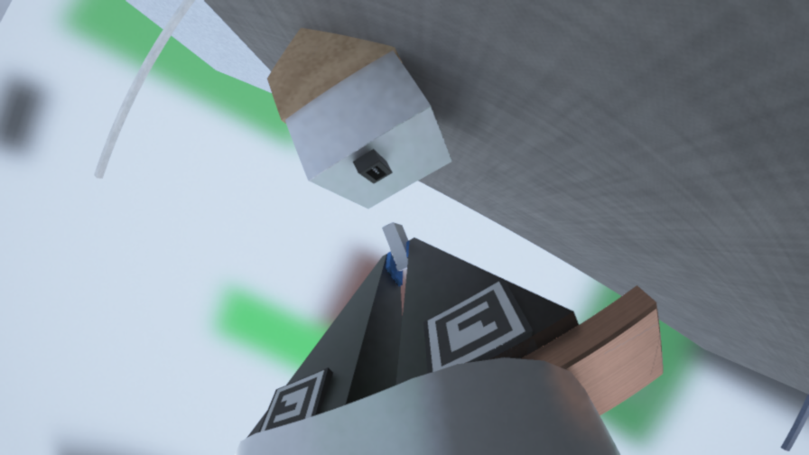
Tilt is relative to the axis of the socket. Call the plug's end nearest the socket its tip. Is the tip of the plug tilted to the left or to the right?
The tip is tilted to the right.

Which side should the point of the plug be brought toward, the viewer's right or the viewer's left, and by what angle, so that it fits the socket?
The viewer's left, 4.2°

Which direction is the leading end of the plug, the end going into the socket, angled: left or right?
right

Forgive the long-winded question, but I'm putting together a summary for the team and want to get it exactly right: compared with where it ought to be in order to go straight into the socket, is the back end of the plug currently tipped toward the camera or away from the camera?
Away

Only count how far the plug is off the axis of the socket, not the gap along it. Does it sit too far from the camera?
No.

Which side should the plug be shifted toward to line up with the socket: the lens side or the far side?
the far side

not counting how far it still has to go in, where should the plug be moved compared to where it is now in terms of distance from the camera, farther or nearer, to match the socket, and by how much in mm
farther, 6.4 mm

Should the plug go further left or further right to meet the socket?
right

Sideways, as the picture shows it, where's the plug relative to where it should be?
Too far left
